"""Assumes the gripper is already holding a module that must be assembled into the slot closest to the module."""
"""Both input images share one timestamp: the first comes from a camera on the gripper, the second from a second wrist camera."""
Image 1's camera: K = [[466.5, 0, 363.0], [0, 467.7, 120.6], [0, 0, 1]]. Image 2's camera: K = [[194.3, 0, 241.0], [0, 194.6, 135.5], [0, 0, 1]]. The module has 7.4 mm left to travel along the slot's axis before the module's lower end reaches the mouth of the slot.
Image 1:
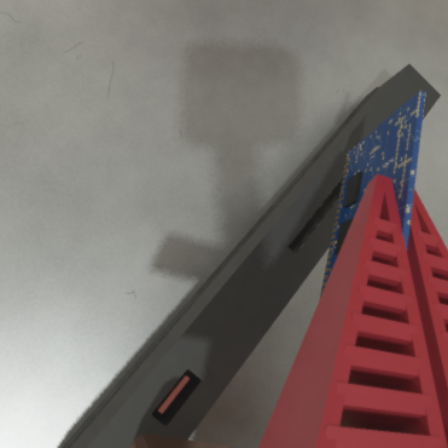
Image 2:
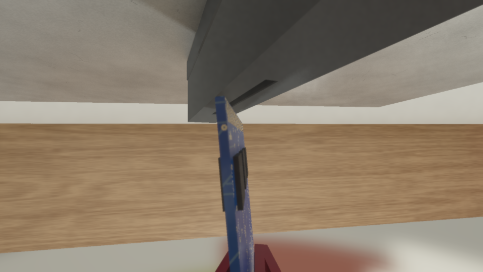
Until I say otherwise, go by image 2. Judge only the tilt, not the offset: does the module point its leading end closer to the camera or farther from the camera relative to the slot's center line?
closer

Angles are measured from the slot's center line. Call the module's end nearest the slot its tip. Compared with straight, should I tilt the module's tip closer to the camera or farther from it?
Farther from the camera.

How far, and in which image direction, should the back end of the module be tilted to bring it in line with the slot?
4° to the left

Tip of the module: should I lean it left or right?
Right.

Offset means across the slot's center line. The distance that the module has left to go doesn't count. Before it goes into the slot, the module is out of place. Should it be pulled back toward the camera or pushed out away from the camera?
Pushed out

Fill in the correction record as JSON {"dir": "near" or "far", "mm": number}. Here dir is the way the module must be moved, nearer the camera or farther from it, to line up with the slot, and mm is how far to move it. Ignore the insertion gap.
{"dir": "far", "mm": 16.5}

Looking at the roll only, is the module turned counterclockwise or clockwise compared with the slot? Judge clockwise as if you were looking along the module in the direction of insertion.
counterclockwise

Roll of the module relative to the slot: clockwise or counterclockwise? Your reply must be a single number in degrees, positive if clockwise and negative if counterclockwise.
-26
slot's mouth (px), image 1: (341, 187)
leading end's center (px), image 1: (334, 230)
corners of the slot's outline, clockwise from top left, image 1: (380, 130), (386, 136), (295, 253), (288, 247)
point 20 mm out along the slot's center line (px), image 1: (367, 175)
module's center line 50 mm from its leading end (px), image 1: (407, 195)
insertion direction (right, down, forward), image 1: [-0.43, 0.30, 0.85]
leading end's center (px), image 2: (235, 115)
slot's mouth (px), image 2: (233, 103)
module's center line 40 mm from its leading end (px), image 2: (247, 253)
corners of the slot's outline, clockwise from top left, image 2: (211, 114), (266, 80), (276, 81), (217, 114)
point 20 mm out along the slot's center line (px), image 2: (234, 156)
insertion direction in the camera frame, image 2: [-0.01, -1.00, 0.06]
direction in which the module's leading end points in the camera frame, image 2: [-0.09, -1.00, 0.02]
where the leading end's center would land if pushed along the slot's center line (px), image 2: (234, 91)
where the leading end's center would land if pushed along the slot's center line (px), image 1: (326, 232)

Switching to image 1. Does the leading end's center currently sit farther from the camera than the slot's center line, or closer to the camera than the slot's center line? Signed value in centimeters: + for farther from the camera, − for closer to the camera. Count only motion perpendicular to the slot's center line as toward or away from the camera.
-1.07

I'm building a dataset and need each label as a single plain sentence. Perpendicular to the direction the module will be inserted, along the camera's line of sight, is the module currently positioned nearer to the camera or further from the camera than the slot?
It is positioned nearer to the camera.
